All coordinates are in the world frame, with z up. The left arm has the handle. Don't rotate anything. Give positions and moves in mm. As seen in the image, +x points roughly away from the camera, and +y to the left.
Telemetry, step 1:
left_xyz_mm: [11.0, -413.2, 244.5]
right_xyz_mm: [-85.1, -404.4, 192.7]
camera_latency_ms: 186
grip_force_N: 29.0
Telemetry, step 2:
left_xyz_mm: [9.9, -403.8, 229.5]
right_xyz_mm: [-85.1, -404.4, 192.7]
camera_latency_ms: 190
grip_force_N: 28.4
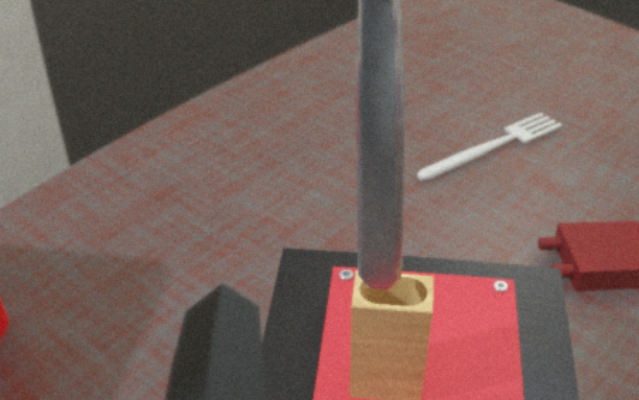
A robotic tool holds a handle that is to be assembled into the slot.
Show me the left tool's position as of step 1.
[11.0, -413.2, 244.5]
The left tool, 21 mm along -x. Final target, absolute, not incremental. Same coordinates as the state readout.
[-11.1, -403.8, 229.5]
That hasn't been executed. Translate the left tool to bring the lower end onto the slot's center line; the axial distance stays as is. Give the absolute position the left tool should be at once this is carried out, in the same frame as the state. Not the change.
[13.8, -407.8, 229.5]
